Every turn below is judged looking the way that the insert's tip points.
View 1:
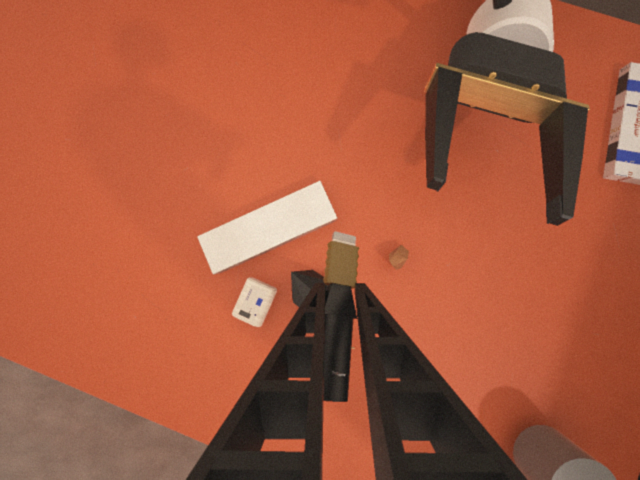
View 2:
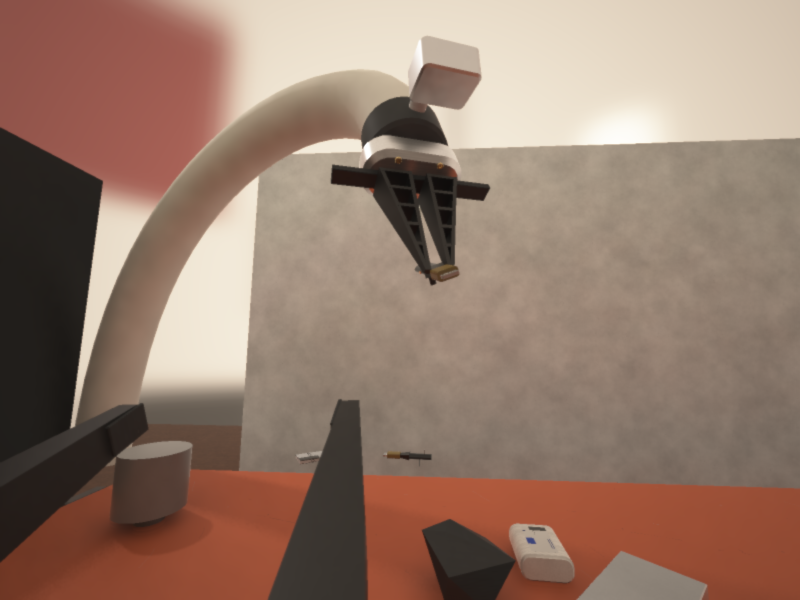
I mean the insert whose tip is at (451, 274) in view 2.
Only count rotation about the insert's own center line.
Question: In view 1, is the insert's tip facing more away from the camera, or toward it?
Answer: Away

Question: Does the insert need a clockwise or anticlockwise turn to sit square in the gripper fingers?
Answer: Anticlockwise
